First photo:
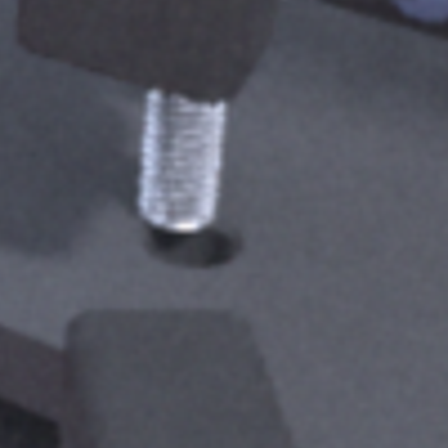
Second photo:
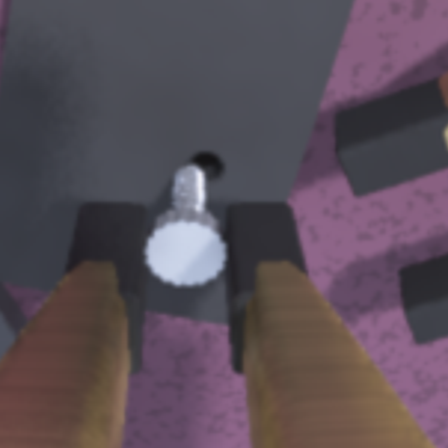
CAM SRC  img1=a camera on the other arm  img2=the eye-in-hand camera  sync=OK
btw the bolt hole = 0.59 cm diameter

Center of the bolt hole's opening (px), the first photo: [190, 238]
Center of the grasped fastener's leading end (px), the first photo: [176, 211]
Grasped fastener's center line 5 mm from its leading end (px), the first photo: [182, 145]
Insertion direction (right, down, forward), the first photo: [0.00, 0.89, 0.46]
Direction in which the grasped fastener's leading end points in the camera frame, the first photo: [-0.01, 0.89, 0.45]
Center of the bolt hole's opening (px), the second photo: [204, 168]
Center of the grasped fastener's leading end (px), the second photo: [189, 178]
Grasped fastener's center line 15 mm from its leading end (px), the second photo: [187, 229]
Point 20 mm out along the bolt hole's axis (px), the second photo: [205, 238]
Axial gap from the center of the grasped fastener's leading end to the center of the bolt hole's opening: 0.2 mm
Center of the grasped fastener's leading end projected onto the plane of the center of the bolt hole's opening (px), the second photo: [189, 177]
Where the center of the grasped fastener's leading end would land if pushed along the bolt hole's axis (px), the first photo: [176, 214]

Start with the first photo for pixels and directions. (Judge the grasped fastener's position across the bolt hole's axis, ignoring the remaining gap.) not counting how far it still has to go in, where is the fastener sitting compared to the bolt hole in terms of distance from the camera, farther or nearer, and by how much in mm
farther, 2.9 mm

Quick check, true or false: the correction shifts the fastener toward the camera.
True
